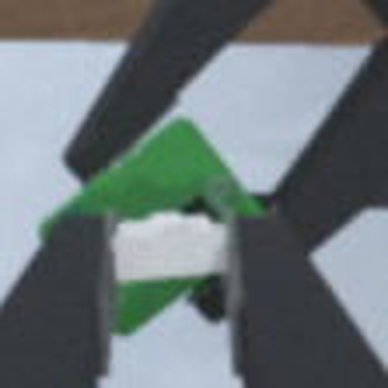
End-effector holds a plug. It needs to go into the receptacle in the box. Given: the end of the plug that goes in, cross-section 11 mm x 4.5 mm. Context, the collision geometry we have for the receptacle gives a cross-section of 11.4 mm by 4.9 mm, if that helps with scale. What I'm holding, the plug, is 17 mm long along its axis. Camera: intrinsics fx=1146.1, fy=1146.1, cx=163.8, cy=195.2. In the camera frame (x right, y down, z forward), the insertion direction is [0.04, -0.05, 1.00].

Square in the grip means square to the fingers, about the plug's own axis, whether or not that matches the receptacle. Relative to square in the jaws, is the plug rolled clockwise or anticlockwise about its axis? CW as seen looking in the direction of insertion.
anticlockwise
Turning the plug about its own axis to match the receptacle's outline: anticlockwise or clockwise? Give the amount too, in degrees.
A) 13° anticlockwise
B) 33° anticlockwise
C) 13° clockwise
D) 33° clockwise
B
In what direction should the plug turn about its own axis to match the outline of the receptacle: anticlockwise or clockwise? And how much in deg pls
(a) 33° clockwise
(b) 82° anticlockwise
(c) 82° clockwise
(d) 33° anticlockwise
d
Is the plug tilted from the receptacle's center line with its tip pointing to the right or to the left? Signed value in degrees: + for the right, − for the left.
-5
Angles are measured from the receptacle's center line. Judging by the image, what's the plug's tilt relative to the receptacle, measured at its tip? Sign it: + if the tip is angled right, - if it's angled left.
-5°
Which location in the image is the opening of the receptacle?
(177, 232)
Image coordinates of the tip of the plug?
(163, 236)
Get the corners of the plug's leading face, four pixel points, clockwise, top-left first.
(118, 223), (205, 215), (208, 250), (121, 258)
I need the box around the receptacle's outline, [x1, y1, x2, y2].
[133, 192, 222, 272]
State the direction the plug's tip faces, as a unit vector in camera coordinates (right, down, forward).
[-0.05, -0.08, 1.00]
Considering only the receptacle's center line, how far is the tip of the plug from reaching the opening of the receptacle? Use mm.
Unclear from nearly end-on: about 9 to 25 mm. A look from the side would help.
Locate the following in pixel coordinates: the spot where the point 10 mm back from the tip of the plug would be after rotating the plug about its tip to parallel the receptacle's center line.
(160, 244)
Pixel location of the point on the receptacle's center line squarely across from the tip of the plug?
(175, 240)
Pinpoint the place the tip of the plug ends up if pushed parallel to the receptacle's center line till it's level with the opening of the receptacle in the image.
(167, 229)
